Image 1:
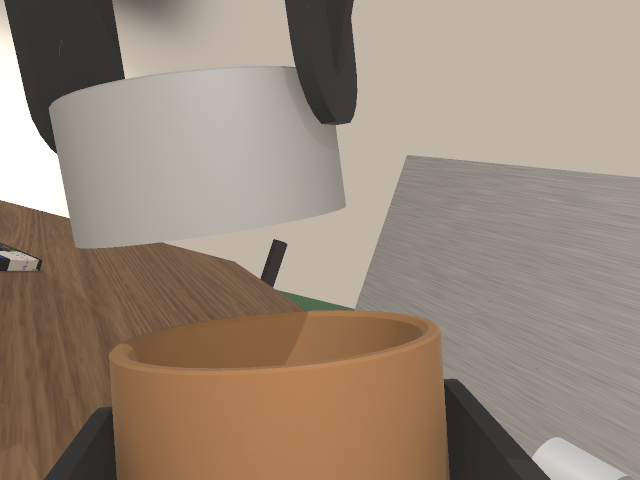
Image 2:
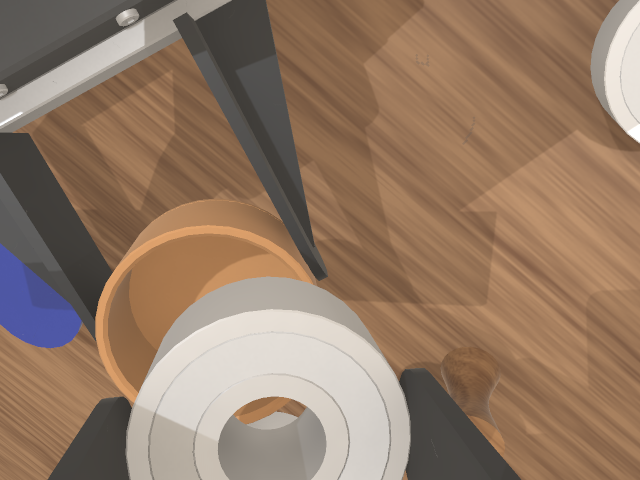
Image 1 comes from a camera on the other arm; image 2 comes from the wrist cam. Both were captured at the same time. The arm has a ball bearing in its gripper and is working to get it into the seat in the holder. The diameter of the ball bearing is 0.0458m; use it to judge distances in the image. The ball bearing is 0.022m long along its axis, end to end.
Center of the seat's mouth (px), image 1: (278, 332)
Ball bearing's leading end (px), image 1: (216, 223)
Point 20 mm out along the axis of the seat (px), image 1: (270, 208)
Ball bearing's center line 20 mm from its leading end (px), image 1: (197, 107)
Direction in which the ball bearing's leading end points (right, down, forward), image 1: [0.14, 0.98, 0.12]
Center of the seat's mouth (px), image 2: (212, 334)
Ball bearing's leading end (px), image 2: (268, 388)
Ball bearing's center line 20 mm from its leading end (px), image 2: (272, 441)
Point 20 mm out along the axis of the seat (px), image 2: (203, 382)
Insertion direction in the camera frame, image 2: [-0.10, -0.30, 0.95]
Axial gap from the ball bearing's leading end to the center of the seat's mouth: 18.5 mm
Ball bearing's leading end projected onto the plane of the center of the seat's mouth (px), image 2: (267, 344)
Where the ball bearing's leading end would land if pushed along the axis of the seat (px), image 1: (222, 328)
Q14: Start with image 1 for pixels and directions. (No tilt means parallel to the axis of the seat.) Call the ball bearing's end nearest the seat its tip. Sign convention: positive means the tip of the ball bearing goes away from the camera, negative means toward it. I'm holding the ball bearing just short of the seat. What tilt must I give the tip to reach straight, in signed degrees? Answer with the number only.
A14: -6
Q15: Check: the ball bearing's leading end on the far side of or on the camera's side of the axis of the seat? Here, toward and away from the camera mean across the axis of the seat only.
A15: Far side
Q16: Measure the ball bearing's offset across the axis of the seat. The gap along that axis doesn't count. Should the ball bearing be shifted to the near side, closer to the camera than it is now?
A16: Yes
